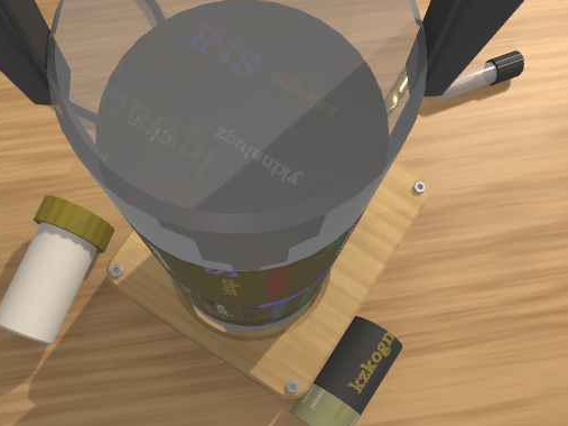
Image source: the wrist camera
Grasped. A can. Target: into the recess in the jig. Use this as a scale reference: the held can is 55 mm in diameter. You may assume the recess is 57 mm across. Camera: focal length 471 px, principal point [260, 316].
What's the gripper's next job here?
It's lined up and straight, so guide it straight in.
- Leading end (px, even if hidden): [250, 259]
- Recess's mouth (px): [250, 260]
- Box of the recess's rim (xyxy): [175, 189, 325, 335]
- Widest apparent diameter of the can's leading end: 135 px
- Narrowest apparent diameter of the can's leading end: 130 px
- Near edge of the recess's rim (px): [253, 335]
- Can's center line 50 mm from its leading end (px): [247, 209]
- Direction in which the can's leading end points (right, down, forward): [0.00, 0.15, 0.99]
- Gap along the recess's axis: 0 mm
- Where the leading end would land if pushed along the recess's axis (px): [250, 260]
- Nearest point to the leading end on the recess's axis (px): [250, 260]
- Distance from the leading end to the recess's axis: 0 mm
